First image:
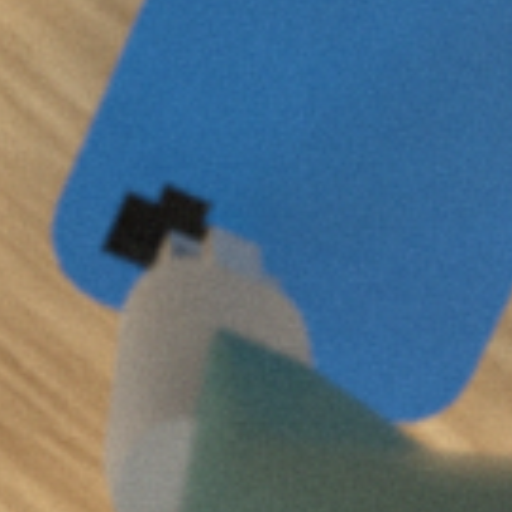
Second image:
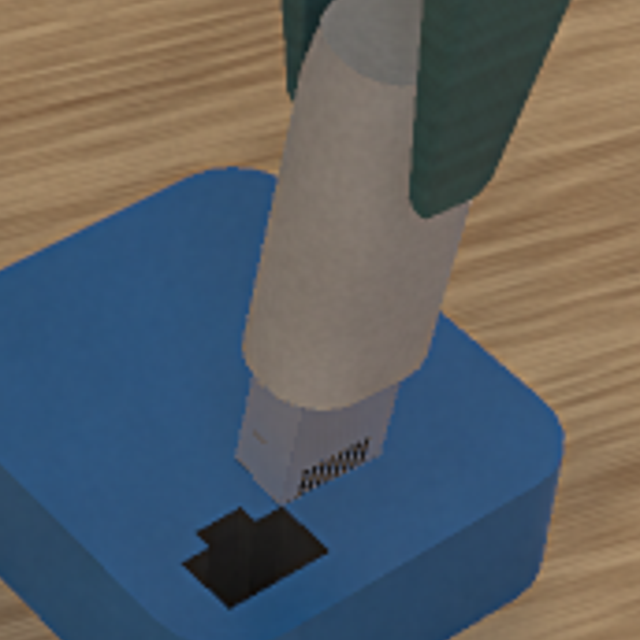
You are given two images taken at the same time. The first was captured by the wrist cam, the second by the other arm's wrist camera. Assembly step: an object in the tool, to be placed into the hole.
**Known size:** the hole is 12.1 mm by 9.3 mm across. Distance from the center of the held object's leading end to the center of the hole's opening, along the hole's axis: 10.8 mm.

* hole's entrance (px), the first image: [167, 243]
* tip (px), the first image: [211, 284]
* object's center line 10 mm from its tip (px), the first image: [212, 316]
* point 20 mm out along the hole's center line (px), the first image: [167, 279]
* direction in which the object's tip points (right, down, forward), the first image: [0.09, -0.33, 0.94]
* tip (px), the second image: [307, 457]
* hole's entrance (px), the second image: [256, 557]
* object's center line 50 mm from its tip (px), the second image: [410, 48]
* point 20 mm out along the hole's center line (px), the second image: [269, 407]
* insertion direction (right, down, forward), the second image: [-0.04, 0.64, 0.77]
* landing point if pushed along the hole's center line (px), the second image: [299, 536]
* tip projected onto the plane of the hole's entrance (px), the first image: [208, 264]

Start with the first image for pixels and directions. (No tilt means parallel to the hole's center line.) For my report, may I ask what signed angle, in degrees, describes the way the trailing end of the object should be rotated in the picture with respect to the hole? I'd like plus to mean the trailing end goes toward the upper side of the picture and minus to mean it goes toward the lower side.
+6°

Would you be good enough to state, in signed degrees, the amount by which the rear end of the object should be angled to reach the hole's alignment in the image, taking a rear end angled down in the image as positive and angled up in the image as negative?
-6°

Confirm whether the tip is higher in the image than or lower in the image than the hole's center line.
lower

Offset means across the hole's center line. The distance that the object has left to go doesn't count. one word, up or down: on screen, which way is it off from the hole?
down

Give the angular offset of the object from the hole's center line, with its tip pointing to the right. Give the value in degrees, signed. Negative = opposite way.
1

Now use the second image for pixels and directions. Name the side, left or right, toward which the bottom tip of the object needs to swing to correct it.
right

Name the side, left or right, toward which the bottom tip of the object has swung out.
left
